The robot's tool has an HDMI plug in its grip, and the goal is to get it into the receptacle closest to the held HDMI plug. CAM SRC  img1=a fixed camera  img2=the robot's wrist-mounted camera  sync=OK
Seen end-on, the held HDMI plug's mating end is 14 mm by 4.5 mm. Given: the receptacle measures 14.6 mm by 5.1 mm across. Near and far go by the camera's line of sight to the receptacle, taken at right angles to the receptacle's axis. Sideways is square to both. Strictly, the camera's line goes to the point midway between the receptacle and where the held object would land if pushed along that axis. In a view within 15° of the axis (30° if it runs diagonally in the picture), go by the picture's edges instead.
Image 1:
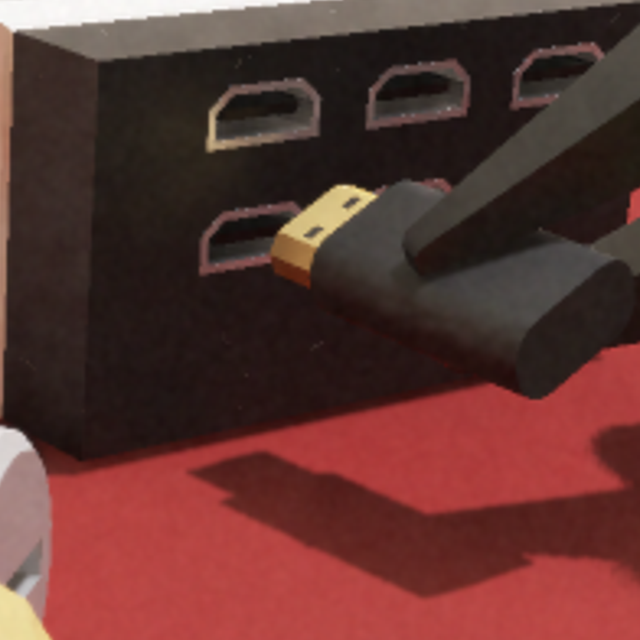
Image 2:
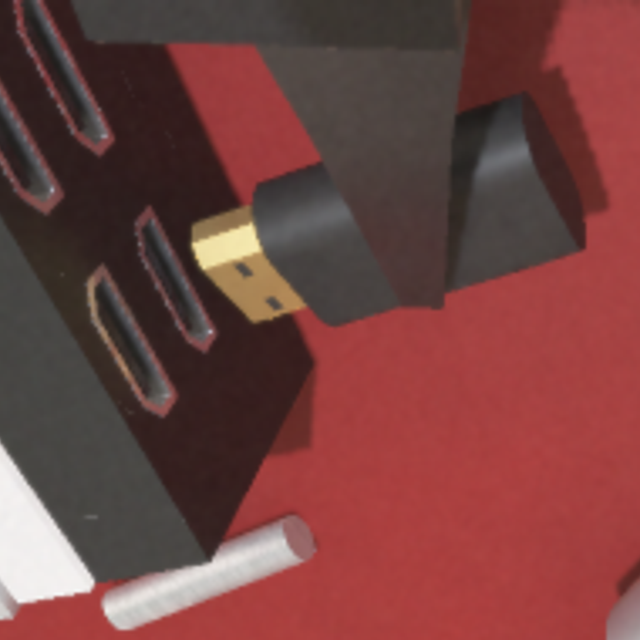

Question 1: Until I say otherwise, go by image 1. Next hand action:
Tilt the HDMI plug's rear end 3° to the near side, pivoting on its tip. Turn it 26° clockwise, as seen from its rear end. Shift the HDMI plug 4 mm toward the bottom of the picture and 1 mm to the far side. Then push it straight in.
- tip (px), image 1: (311, 222)
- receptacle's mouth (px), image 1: (256, 236)
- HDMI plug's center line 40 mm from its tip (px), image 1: (571, 327)
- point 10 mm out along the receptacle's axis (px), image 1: (311, 258)
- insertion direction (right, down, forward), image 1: [-0.62, -0.38, 0.69]
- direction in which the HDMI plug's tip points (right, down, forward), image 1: [-0.65, -0.40, 0.64]
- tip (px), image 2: (227, 281)
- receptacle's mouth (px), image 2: (174, 285)
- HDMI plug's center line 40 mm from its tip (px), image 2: (549, 176)
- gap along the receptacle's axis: 9 mm
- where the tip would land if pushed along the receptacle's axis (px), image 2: (161, 297)
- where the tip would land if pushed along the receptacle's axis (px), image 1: (261, 203)

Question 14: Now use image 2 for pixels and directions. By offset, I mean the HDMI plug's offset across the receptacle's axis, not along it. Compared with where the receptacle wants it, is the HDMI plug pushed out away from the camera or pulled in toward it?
Pulled in
